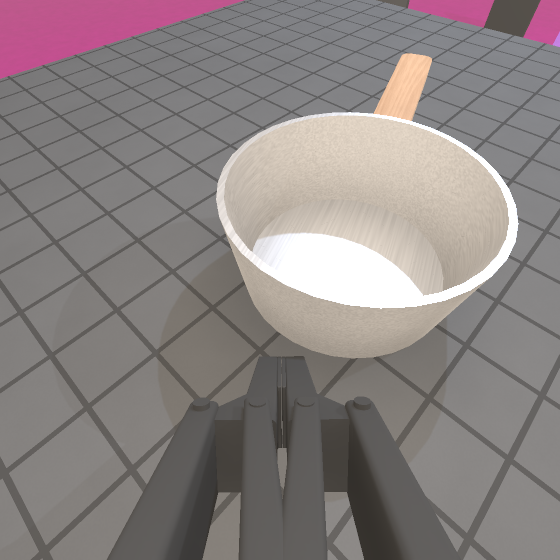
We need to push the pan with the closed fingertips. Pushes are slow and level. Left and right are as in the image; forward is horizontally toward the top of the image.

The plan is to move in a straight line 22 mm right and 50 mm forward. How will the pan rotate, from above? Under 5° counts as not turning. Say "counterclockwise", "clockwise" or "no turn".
no turn
